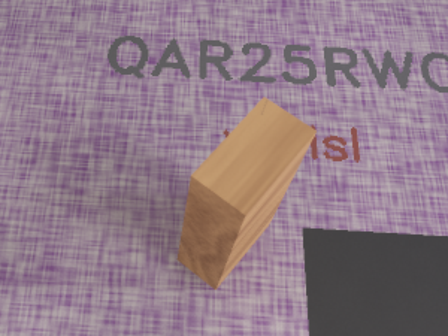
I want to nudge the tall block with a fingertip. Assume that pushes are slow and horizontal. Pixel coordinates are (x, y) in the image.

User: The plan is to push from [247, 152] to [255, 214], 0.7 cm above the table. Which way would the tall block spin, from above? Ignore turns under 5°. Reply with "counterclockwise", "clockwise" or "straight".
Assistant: clockwise
